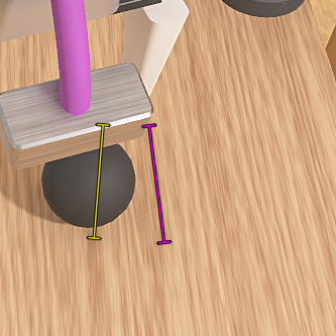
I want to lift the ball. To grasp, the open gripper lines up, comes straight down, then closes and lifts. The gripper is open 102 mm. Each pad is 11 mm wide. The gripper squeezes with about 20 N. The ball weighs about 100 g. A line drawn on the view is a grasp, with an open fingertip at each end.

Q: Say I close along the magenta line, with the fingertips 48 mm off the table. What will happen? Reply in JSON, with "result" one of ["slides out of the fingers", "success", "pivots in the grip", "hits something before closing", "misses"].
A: {"result": "misses"}
